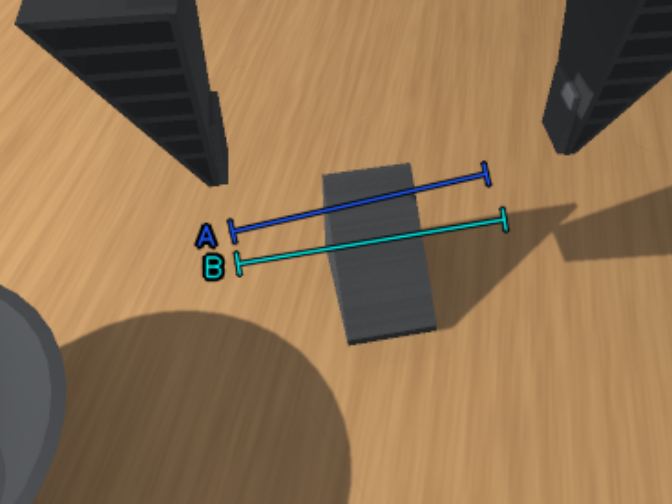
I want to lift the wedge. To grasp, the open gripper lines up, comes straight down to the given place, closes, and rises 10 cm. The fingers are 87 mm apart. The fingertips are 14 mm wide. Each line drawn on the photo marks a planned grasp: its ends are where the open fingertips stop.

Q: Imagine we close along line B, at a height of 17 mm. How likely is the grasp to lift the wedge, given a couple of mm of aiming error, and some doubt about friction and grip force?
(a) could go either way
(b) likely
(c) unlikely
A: b
